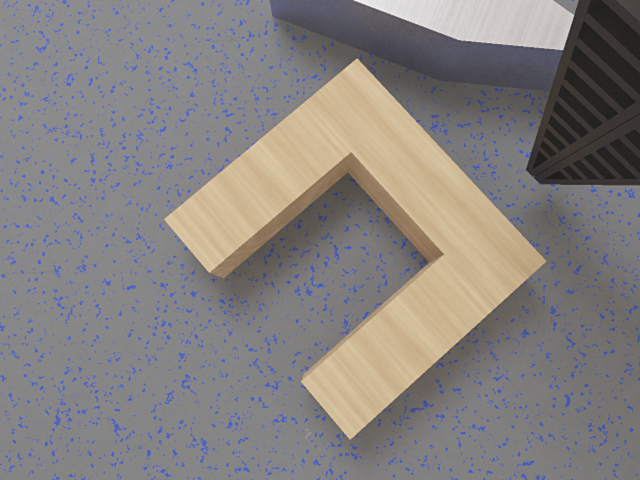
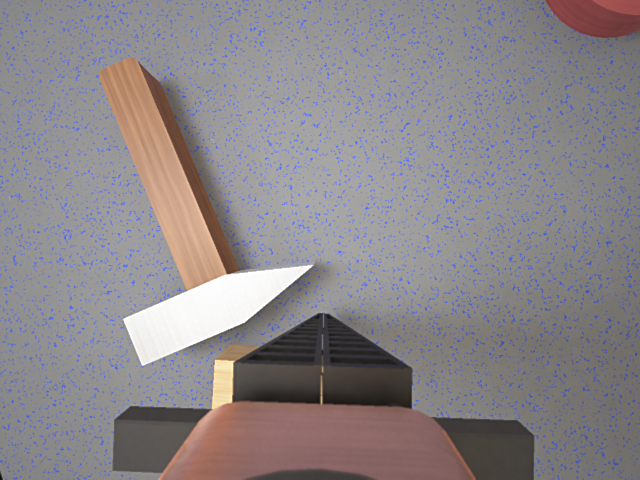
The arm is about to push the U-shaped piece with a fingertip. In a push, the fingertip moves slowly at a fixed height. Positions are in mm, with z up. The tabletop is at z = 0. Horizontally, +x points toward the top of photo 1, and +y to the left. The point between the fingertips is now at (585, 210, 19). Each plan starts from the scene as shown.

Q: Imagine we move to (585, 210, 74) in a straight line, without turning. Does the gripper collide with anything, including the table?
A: No

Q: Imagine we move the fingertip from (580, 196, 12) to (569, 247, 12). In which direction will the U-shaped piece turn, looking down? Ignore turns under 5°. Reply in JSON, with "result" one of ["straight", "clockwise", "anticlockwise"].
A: {"result": "straight"}

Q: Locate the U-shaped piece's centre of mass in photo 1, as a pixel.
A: (365, 233)

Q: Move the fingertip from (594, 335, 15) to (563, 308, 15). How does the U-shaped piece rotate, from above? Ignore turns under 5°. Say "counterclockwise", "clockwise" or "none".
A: counterclockwise

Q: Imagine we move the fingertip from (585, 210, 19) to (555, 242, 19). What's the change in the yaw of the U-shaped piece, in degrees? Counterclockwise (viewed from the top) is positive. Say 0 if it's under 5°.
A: -19

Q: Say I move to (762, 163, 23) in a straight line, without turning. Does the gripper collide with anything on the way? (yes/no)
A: yes
